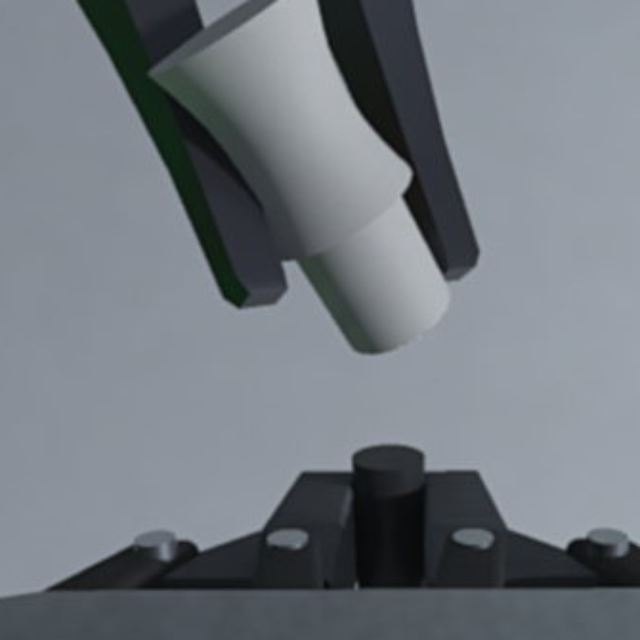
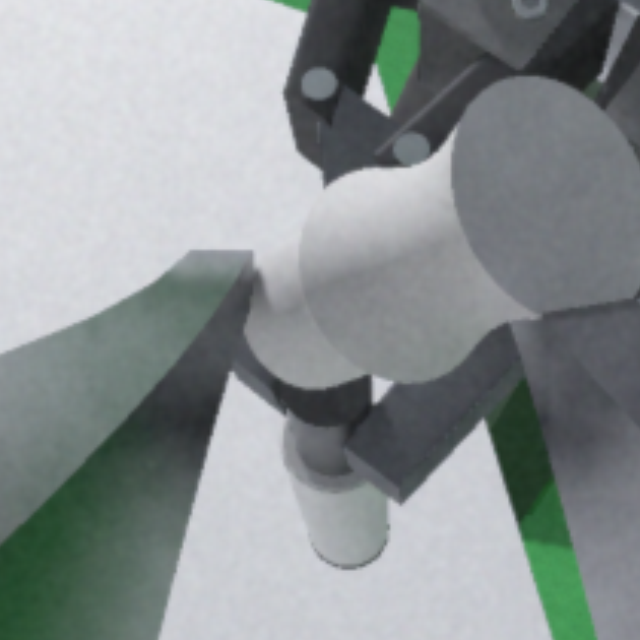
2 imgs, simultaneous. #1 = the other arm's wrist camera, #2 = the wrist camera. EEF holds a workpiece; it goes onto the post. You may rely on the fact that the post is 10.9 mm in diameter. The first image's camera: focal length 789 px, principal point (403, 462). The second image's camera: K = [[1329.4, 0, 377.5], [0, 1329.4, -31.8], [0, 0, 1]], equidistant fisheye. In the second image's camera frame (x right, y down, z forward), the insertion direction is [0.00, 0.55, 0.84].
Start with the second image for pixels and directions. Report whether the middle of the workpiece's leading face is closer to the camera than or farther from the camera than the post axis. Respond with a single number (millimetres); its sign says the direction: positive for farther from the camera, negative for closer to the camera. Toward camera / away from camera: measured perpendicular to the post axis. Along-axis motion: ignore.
2
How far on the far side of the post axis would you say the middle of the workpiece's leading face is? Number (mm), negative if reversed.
2
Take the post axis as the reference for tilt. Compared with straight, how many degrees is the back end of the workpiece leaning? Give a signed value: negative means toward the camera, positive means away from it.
-9°
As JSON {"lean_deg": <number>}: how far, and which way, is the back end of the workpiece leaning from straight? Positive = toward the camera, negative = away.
{"lean_deg": 9}
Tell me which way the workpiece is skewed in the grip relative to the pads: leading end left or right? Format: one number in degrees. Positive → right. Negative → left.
-32
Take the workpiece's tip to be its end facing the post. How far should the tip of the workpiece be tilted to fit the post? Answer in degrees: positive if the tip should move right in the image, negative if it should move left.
+31°
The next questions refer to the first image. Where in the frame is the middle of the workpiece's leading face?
(399, 318)
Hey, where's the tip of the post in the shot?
(388, 456)
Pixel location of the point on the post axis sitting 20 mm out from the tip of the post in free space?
(386, 321)
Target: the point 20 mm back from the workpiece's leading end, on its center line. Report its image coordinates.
(326, 191)
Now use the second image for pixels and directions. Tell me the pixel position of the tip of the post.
(326, 382)
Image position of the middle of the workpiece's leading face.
(306, 315)
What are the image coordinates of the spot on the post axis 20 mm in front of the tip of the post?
(318, 331)
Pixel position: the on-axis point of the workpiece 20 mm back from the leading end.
(413, 266)
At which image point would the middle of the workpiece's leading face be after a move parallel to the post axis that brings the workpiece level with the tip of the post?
(315, 369)
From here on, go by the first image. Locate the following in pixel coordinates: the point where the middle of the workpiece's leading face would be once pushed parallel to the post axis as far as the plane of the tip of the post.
(401, 457)
